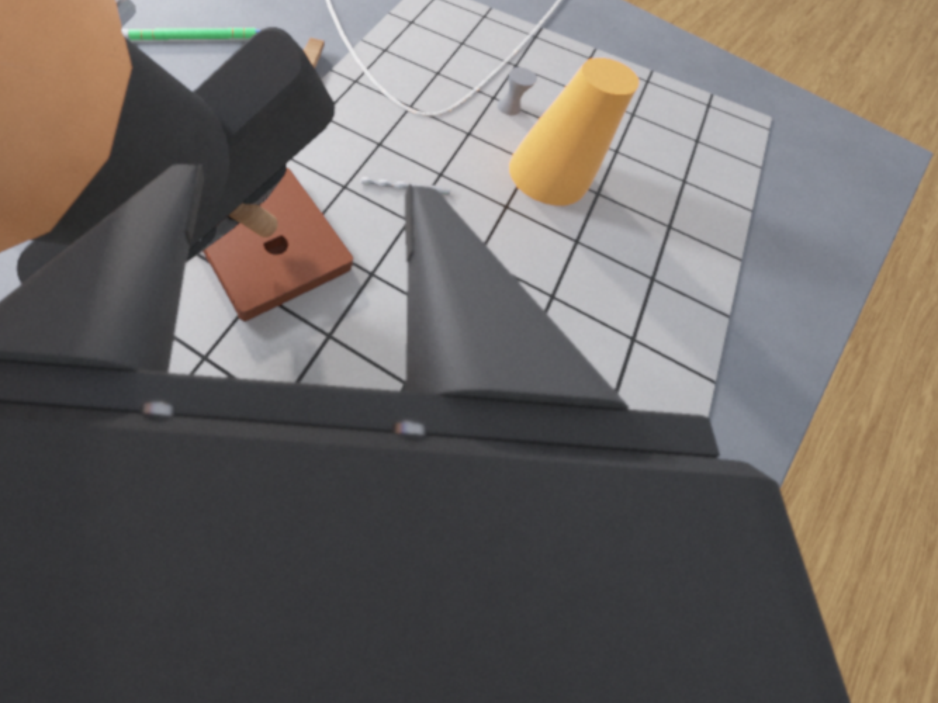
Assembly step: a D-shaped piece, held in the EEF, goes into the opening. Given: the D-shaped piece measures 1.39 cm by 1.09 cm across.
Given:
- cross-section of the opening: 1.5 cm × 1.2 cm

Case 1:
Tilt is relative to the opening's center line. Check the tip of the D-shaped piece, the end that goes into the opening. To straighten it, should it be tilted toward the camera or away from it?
Toward the camera

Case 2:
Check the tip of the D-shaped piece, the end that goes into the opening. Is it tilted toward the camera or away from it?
Away from it

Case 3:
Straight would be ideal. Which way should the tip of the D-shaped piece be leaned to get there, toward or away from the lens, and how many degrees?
Toward the lens, 14°

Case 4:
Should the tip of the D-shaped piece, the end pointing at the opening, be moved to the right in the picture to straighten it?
No

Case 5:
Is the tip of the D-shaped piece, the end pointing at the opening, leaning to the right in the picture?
Yes

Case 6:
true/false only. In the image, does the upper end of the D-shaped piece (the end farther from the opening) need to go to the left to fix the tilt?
false

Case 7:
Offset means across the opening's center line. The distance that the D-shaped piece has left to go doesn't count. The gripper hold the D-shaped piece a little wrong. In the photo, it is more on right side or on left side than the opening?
Left side

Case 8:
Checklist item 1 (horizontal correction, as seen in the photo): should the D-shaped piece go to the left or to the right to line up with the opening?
Right

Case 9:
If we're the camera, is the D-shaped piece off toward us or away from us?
away from us

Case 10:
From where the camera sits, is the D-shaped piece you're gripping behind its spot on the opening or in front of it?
Behind
